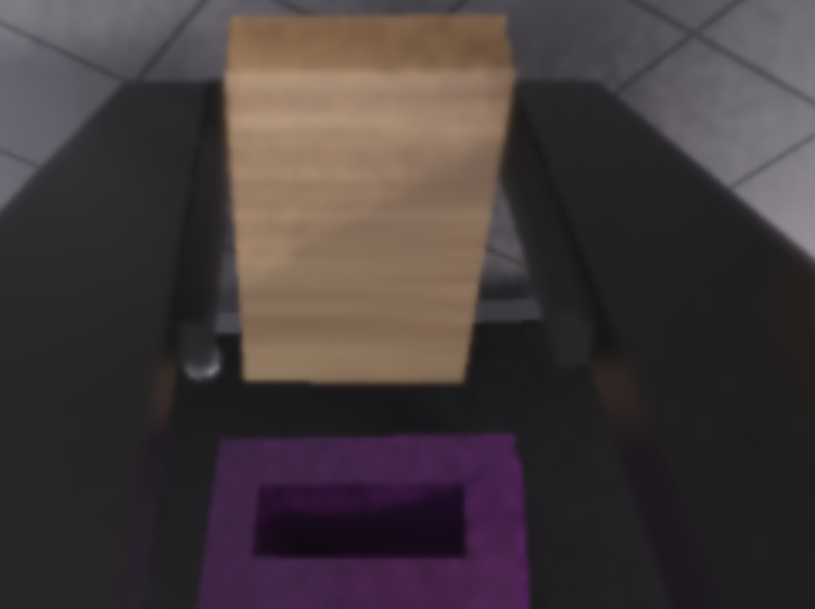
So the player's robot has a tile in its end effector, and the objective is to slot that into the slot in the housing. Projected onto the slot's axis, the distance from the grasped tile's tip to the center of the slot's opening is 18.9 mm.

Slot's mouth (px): x=358, y=519
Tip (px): x=352, y=353
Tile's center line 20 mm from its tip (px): x=358, y=226
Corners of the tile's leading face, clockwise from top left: x=247, y=325, x=455, y=326, x=462, y=382, x=245, y=381
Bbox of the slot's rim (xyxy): [250, 482, 466, 558]
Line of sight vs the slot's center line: 25°
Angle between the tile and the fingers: 71°
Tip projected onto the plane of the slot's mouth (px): x=387, y=443
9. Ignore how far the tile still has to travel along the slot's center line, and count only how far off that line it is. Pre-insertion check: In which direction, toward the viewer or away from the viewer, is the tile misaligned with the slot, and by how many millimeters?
Away from the viewer, 6.2 mm
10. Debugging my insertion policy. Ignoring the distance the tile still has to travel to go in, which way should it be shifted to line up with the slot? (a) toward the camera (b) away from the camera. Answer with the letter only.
a
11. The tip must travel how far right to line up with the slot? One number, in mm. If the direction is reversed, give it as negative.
-6.0
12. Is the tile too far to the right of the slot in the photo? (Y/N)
Y
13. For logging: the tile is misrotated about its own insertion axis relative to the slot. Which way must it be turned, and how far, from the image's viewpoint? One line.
clockwise 5 degrees
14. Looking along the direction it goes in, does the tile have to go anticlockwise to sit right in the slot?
No
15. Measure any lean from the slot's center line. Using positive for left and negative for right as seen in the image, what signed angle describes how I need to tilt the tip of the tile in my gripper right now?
-13°
